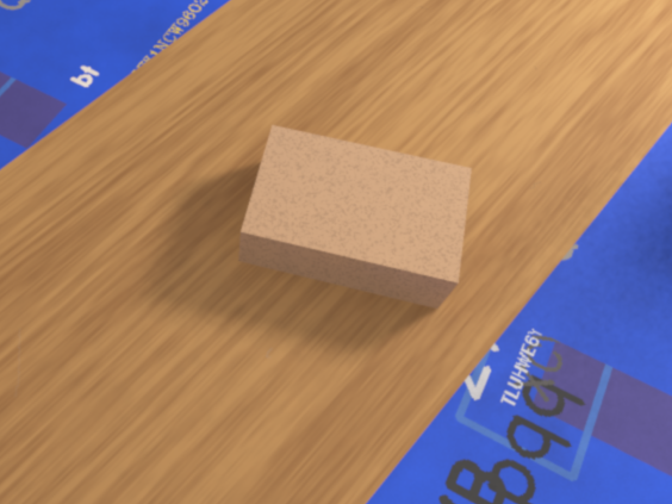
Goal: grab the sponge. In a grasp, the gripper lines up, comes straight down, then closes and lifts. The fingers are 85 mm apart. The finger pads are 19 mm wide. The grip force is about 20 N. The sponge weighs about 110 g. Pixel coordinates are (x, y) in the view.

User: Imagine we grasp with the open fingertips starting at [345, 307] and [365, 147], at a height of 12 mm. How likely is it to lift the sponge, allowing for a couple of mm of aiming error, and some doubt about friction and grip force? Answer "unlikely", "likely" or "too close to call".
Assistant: likely
